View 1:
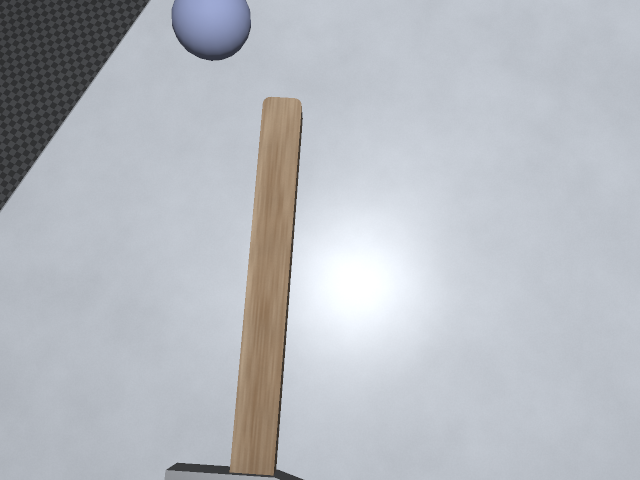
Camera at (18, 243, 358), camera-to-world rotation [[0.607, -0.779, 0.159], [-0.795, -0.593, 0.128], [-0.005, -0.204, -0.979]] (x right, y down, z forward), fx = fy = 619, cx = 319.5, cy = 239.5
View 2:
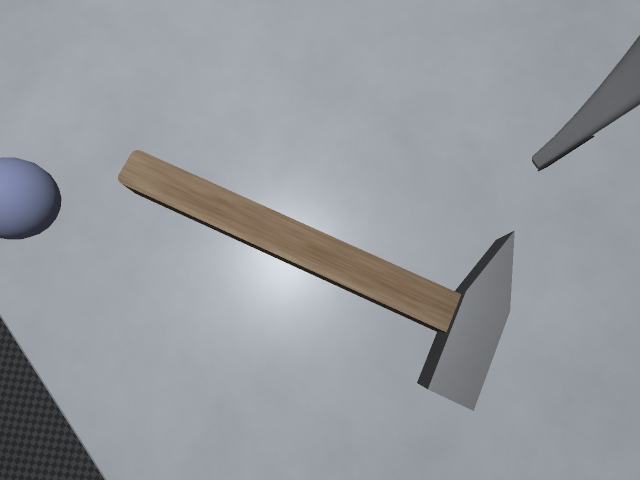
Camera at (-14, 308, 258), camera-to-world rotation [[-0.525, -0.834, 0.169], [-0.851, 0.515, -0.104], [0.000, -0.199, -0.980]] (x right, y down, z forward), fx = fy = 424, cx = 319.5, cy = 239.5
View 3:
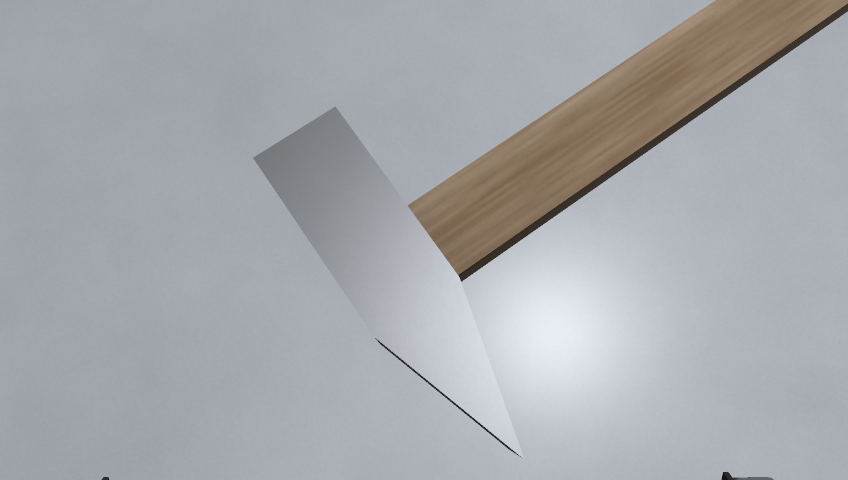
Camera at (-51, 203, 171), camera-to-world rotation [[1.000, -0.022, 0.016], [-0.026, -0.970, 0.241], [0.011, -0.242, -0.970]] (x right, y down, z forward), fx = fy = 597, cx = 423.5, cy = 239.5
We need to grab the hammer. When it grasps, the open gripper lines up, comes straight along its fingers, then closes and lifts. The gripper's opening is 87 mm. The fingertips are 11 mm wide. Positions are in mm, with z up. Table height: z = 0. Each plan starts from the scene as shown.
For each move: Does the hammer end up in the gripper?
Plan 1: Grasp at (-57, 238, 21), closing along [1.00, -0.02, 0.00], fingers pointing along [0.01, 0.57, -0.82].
No.
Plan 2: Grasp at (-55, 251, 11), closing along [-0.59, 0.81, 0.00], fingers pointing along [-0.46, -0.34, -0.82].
Yes.
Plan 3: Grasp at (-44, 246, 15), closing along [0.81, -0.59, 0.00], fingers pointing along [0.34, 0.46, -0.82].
No.
